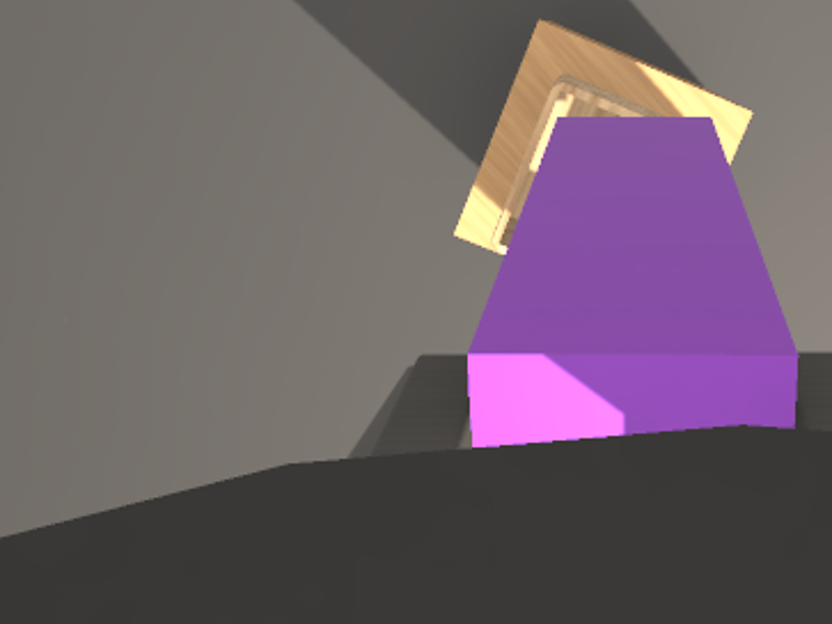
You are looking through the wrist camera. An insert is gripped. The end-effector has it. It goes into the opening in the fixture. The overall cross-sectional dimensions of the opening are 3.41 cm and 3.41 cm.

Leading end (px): (634,191)
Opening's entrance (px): (605,200)
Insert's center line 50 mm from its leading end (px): (633,267)
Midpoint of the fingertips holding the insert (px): (631,430)
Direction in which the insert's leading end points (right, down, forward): [0.02, -0.32, 0.95]

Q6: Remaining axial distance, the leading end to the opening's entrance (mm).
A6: Unclear from nearly end-on: probably 0 to 12 mm. A side view would settle it.
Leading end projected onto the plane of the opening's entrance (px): (632,185)
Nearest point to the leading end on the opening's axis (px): (606,207)

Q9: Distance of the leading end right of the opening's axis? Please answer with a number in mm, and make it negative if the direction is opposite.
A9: 5.5

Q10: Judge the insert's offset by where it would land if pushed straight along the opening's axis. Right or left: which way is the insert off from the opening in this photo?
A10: It's off to the right.

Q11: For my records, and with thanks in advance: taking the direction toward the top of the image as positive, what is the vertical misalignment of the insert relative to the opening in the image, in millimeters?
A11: +3.0 mm

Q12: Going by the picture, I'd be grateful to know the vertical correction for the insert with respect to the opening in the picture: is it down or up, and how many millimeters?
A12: Down, 3.0 mm

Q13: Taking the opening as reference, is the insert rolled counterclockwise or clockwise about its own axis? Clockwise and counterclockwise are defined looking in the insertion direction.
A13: Counterclockwise

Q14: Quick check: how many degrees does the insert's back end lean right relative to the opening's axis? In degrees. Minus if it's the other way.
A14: -3

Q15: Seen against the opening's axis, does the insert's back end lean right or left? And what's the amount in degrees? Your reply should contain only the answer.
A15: Left, 3°

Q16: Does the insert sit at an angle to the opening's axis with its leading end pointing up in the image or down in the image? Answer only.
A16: Up

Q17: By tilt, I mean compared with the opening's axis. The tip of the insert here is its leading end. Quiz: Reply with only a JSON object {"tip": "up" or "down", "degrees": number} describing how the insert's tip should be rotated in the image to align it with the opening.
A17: {"tip": "down", "degrees": 5}
